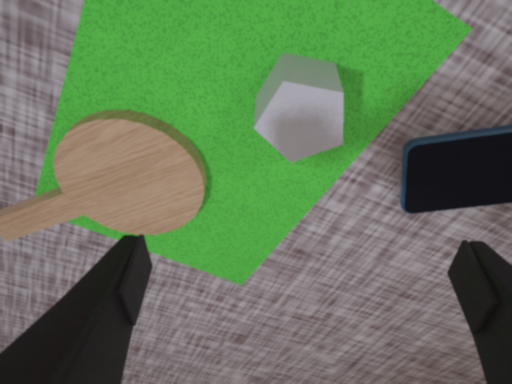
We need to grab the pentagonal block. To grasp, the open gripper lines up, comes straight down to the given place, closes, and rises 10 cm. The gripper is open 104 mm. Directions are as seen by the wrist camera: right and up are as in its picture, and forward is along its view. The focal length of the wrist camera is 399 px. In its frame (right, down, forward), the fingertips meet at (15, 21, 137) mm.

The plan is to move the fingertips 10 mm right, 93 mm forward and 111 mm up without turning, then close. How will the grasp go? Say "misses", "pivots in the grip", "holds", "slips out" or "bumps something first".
misses
